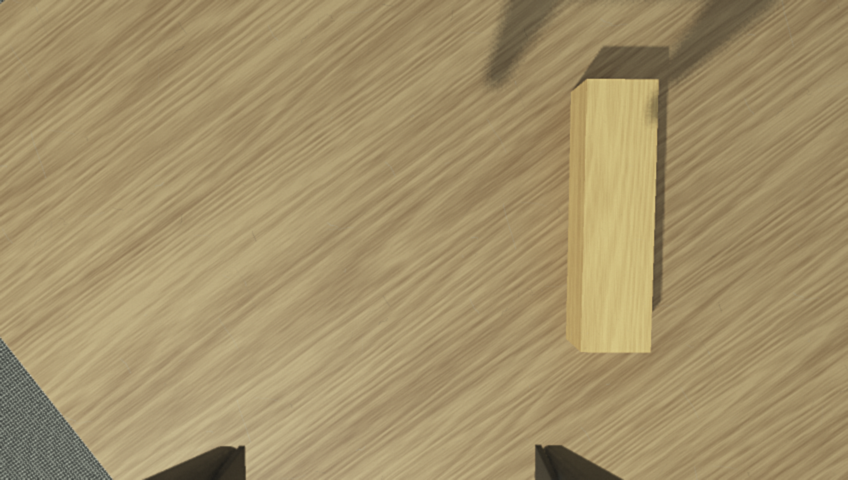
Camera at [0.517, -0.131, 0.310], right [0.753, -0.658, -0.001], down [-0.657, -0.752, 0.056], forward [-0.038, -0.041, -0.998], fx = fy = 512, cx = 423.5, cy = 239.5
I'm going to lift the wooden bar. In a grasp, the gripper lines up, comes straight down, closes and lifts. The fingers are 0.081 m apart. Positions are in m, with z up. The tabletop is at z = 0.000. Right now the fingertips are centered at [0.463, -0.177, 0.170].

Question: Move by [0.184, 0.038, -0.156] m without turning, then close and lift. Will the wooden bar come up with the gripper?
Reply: No.

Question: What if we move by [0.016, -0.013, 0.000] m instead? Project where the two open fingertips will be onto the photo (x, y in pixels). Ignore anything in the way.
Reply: [318, 458] and [607, 457]

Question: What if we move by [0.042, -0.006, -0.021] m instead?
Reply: [379, 358] and [633, 357]

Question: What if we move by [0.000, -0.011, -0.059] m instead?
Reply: [317, 410] and [521, 409]

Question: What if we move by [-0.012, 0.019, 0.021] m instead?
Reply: [124, 478] and [462, 477]
